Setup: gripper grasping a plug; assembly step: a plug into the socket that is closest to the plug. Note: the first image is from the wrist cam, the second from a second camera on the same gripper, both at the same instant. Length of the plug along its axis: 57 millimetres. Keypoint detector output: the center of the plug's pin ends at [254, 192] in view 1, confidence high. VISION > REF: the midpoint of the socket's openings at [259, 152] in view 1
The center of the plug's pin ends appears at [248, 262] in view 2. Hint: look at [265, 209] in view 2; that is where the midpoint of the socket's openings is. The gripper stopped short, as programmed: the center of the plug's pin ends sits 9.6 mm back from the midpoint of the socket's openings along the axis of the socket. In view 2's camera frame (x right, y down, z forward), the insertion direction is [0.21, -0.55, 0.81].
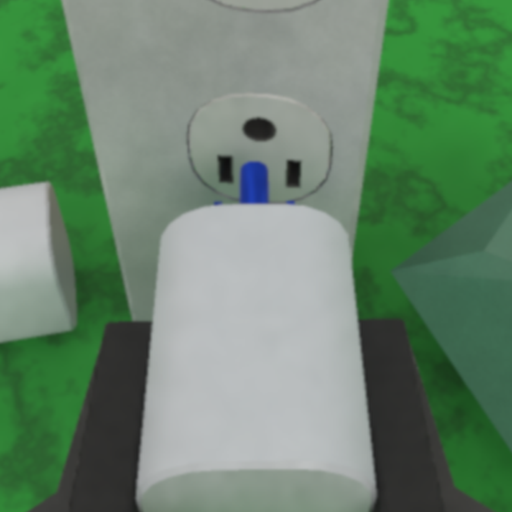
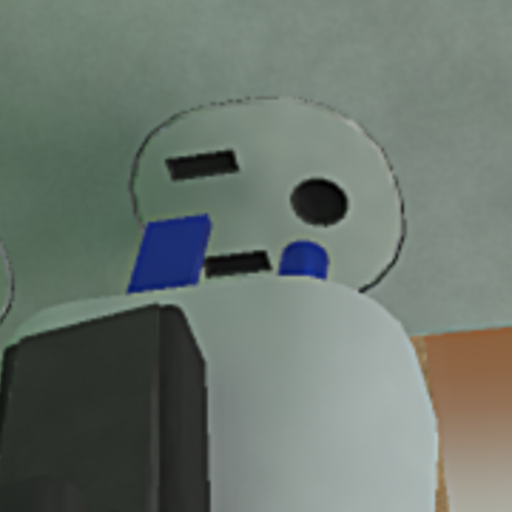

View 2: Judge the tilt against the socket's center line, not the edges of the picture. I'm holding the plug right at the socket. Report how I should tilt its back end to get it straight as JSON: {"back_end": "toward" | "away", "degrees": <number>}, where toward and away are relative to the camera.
{"back_end": "toward", "degrees": 4}
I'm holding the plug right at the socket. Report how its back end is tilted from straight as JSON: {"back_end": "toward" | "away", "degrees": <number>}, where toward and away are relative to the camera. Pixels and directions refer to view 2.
{"back_end": "away", "degrees": 4}
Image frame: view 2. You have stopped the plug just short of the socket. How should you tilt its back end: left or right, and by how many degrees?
Left, 4°
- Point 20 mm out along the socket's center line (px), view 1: [248, 239]
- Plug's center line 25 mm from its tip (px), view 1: [255, 313]
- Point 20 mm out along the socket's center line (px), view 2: [227, 328]
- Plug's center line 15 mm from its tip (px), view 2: [225, 371]
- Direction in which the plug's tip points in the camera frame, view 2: [0.16, -0.62, 0.76]
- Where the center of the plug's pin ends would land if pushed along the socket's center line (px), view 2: [265, 209]
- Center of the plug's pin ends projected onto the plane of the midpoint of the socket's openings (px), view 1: [259, 152]
